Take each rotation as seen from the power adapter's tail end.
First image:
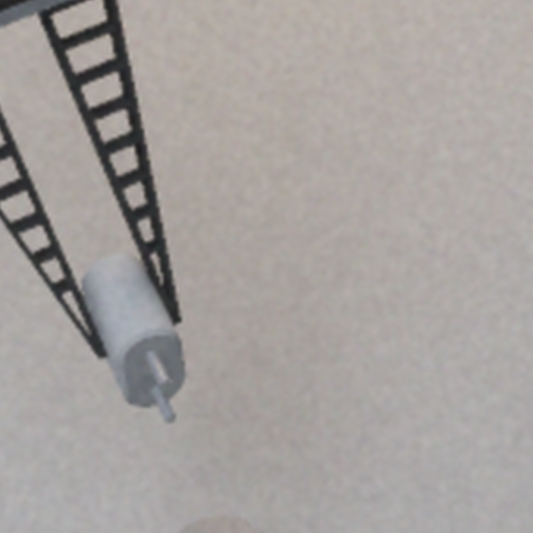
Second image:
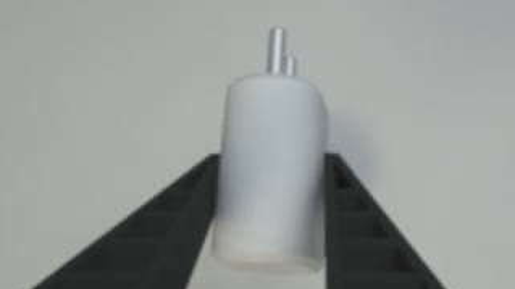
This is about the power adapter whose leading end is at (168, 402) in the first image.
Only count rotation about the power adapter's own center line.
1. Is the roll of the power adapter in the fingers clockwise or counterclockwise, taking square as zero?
counterclockwise
